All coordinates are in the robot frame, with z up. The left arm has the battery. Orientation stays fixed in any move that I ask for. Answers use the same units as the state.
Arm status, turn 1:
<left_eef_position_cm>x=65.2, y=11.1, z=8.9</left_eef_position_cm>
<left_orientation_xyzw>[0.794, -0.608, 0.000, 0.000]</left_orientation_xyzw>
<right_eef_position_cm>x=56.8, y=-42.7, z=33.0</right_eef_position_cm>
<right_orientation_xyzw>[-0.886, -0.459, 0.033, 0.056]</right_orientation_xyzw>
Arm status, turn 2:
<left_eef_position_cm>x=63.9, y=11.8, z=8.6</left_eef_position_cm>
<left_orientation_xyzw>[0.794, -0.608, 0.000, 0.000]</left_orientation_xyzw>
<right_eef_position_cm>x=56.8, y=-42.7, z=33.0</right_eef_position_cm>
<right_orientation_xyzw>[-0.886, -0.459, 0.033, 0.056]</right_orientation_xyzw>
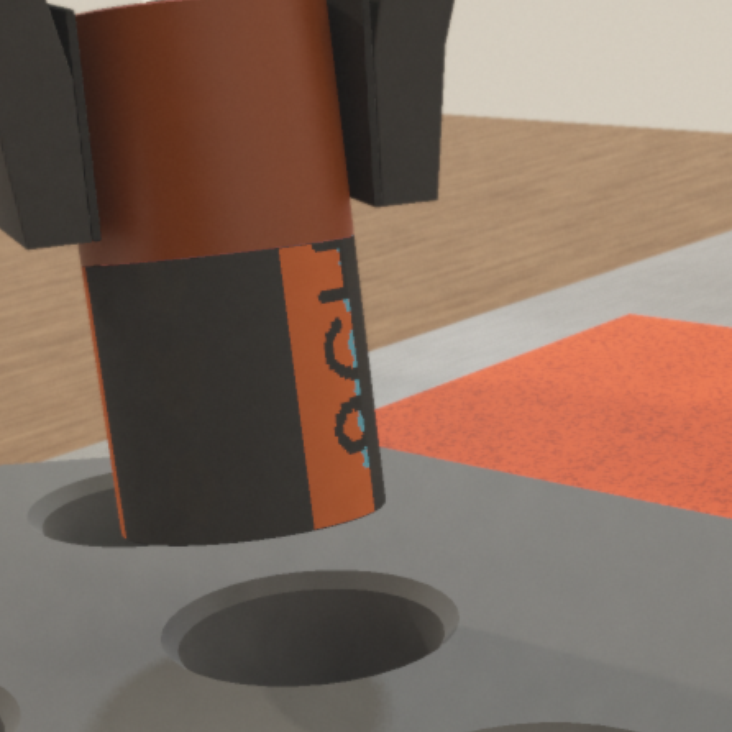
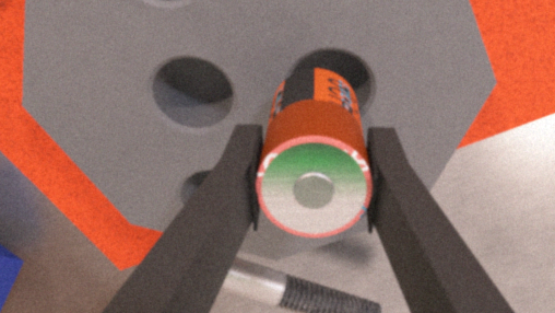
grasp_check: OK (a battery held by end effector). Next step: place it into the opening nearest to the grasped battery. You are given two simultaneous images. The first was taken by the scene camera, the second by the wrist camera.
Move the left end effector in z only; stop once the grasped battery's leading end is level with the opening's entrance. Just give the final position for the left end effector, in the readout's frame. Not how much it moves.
x=63.9, y=11.8, z=7.0

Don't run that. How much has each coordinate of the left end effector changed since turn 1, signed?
x=-1.3, y=0.7, z=-0.3

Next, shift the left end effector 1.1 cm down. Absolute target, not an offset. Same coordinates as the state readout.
x=63.9, y=11.8, z=7.5
